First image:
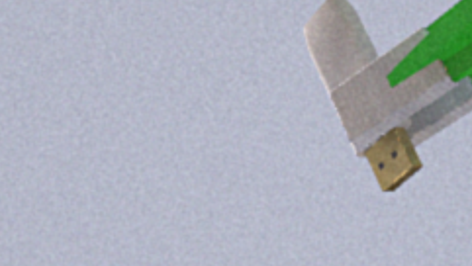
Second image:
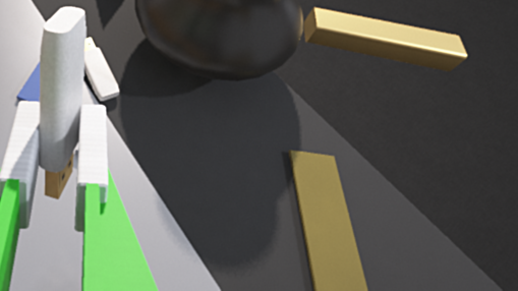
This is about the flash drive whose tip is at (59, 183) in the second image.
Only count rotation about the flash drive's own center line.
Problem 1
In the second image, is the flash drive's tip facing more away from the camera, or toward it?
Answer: Away

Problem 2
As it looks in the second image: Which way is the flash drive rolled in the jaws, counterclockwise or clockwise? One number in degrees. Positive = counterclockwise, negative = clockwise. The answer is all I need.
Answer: -17

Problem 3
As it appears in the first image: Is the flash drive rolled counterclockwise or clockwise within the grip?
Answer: Counterclockwise
